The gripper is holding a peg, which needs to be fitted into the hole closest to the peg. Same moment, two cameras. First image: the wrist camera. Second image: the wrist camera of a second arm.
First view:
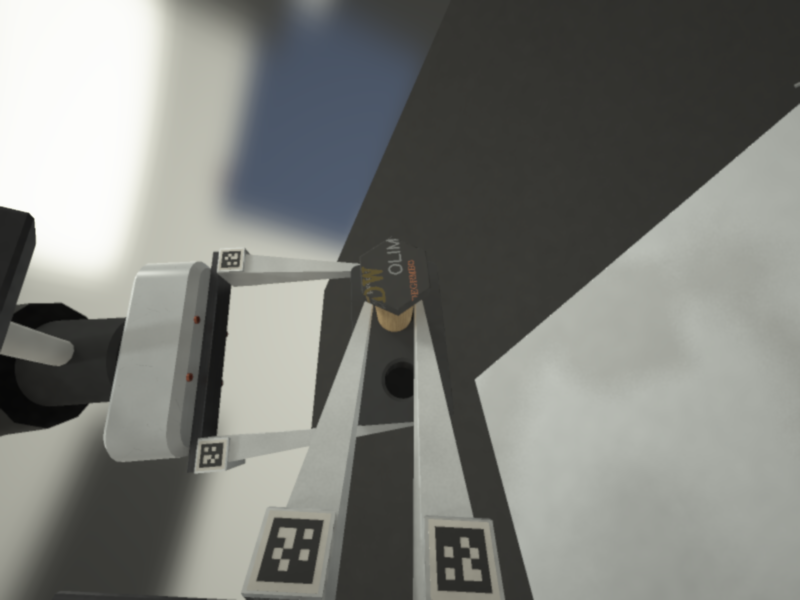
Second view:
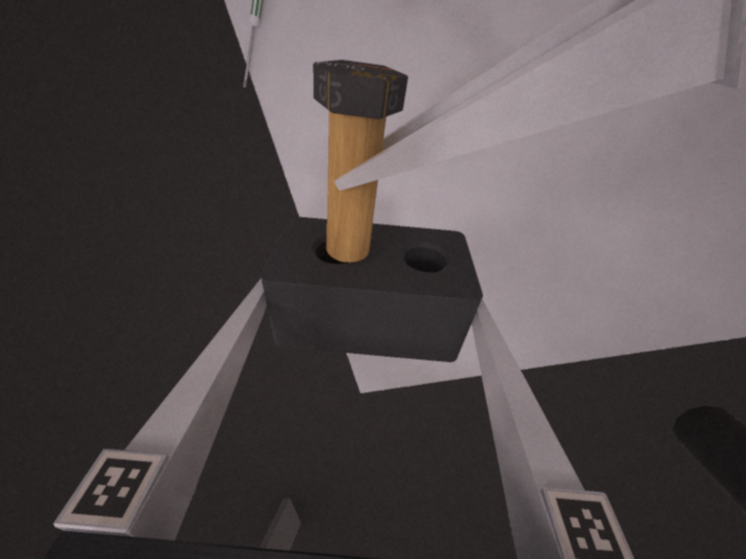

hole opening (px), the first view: (397, 307)
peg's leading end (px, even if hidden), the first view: (394, 315)
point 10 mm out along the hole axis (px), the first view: (398, 302)
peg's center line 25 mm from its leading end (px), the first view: (394, 305)
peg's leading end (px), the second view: (347, 251)
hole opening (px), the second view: (337, 248)
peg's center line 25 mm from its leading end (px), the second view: (351, 206)
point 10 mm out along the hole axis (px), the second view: (337, 231)
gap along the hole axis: 0.6 mm
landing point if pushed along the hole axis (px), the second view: (347, 252)
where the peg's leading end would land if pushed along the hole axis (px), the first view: (394, 315)
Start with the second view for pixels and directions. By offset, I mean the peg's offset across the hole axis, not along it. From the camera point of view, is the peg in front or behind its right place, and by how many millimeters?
In front, 3.3 mm
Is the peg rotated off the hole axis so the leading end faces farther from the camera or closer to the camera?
farther
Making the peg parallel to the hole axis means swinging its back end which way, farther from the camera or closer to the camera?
farther
